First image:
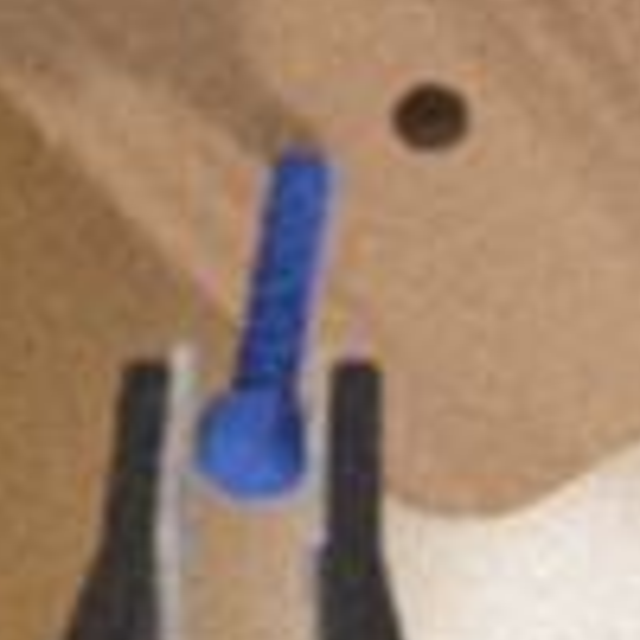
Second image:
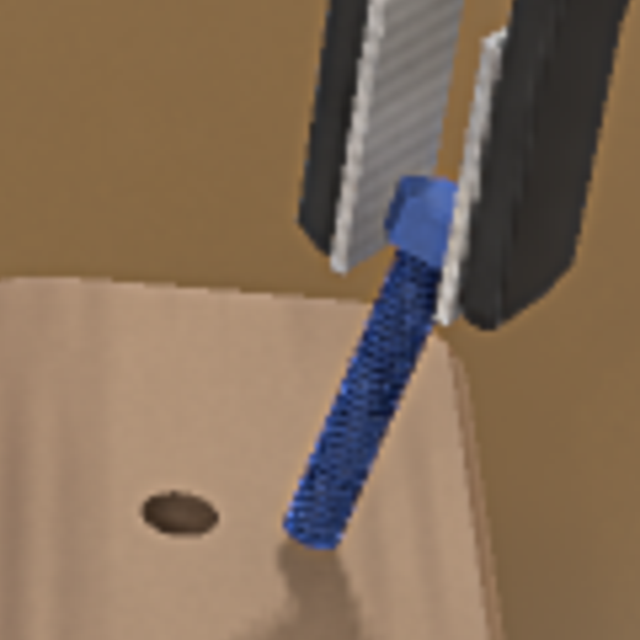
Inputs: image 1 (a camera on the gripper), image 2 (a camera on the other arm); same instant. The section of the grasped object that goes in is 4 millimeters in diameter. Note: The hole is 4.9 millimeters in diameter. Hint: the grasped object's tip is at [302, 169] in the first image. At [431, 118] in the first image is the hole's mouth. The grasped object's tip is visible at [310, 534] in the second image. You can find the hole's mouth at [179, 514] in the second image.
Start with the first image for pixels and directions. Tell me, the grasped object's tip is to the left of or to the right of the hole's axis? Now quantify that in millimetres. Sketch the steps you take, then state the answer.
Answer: Tip at [302, 169], hole at [431, 118]
Gap along the axis ≈ 0.9 mm
Pushed straight in, it lands at [302, 162]
Its miss has a component of 128.0 px to the left
Scale that way ≈ 16.26 px/mm
Offset = 128.0 / 16.26 = 7.9 mm
Answer: 7.9 mm left
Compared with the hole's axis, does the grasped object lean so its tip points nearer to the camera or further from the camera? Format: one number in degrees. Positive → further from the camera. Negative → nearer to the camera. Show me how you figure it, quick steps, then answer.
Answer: If it were straight, the grasped object would be seen about 30° from end-on
It's seen about 46° from end-on
Its rear end leans 46 - 30 = 16° further from the camera, so its tip points nearer to the camera
Answer: -16
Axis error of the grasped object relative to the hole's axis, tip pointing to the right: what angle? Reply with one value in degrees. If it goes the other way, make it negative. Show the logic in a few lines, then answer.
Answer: Tip at [302, 169]
20 mm back along its center line: [258, 418]
If it were straight, that would be at [294, 349]
The difference has a component of 37.4 px to the left
At about 17.66 px/mm, that's 37.4 / 17.66 = 2.1 mm
Its rear end leans asin(2.1 / 20) = 6° that way, so its tip points to the right
Answer: 6
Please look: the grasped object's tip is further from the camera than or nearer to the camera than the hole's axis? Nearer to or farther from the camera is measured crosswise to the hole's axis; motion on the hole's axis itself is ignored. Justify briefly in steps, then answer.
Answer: The first image: tip at [302, 169], hole at [431, 118]
The second image: tip at [310, 534], hole at [179, 514]
Let g be the gap along the axis, d the offset away from the first image's camera, and s the offset to the right in the first image
s ≈ -7.9 mm
In the first image it looks 2.9 mm out along the axis: 0.49 g + 0.87 d + 0.04 s = 2.9
In the second image it looks -0.2 mm out along the axis: 0.82 g + 0.47 d + 0.31 s = -0.2
Solving: g = 0.9 mm, d = 3.2 mm
Answer: Further
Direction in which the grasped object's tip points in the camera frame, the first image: [0.11, -0.73, 0.67]
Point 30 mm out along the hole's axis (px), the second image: [233, 89]
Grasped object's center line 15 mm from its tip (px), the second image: [399, 326]
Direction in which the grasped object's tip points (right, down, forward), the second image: [-0.35, 0.78, 0.51]
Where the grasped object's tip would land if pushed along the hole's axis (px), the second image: [308, 546]
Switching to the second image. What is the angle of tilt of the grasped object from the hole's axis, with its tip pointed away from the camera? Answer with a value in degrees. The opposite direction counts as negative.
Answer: -10
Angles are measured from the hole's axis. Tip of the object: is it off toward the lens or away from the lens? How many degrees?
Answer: Toward the lens, 10°
